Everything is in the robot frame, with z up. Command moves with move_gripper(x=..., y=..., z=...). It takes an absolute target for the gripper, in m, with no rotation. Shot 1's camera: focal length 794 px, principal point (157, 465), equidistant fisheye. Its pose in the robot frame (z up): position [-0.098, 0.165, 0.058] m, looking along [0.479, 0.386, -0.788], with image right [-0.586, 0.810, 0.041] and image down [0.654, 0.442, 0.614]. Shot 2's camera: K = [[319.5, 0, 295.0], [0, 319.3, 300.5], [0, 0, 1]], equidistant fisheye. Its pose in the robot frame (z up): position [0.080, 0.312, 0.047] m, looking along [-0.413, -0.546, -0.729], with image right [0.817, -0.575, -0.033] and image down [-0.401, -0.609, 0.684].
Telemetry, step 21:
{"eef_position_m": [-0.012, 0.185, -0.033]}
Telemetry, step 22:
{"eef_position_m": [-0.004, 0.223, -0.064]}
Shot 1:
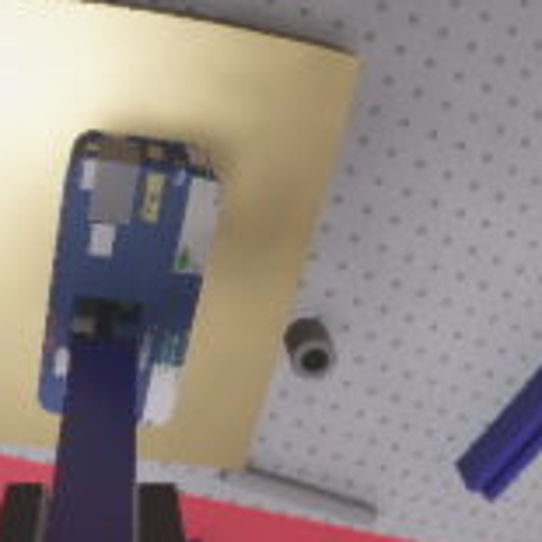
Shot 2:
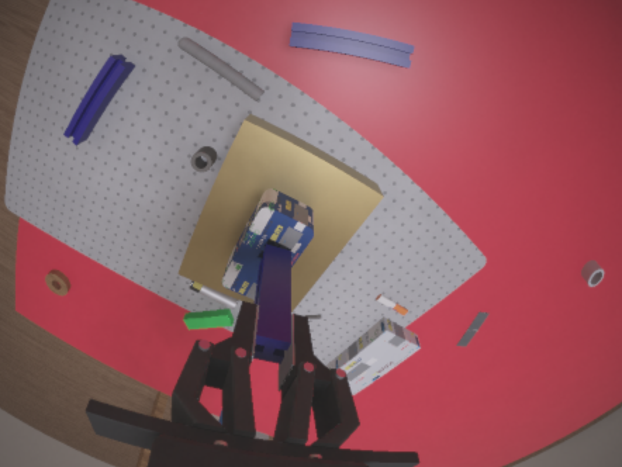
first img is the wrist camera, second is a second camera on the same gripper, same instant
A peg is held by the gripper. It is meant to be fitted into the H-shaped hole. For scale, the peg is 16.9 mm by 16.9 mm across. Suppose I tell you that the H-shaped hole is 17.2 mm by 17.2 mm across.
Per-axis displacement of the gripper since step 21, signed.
[0.008, 0.038, -0.031]
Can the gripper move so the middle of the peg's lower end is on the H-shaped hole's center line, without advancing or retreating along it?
move_gripper(x=-0.008, y=0.220, z=-0.064)
